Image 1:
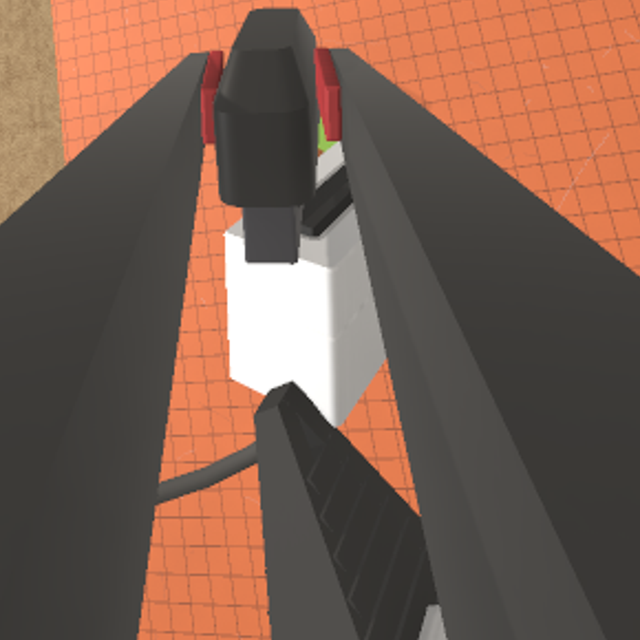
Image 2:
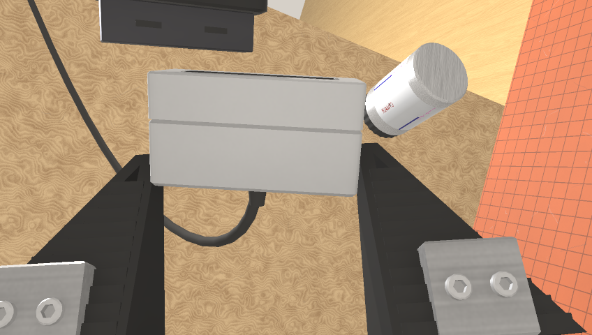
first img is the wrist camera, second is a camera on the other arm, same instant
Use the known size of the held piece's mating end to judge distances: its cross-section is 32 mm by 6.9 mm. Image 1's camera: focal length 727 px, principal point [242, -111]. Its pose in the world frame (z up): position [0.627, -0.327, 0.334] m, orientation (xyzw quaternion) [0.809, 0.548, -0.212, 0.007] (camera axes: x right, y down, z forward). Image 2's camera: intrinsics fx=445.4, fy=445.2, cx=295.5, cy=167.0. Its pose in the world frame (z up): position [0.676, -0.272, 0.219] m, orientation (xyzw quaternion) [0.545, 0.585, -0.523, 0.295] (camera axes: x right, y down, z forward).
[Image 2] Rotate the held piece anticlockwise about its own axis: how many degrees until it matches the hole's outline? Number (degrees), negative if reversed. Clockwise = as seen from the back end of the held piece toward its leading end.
-28
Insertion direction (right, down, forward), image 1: [0.04, 1.00, 0.08]
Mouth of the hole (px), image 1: [343, 187]
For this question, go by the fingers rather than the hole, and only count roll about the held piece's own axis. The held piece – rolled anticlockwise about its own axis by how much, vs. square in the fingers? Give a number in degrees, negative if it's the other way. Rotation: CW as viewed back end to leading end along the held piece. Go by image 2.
-6
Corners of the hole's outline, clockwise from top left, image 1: [273, 225], [365, 146], [401, 155], [316, 239]
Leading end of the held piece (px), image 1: [280, 204]
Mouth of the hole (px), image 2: [261, 75]
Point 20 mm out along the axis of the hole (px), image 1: [340, 72]
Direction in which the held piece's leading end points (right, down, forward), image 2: [-0.05, 0.98, 0.21]
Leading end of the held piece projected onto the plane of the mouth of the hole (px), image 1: [281, 235]
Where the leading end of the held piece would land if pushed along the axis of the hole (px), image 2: [180, 70]
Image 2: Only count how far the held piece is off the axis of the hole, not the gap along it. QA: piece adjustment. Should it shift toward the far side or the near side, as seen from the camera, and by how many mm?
Near side, 5 mm
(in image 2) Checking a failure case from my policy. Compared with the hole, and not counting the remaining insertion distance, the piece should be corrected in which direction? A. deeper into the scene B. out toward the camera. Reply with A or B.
B
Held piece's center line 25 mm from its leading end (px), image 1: [269, 39]
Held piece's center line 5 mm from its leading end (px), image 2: [180, 23]
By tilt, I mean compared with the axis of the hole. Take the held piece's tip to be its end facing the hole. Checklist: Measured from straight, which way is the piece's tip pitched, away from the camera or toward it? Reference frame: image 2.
The tip is pitched 2° toward the camera.
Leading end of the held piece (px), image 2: [180, 47]
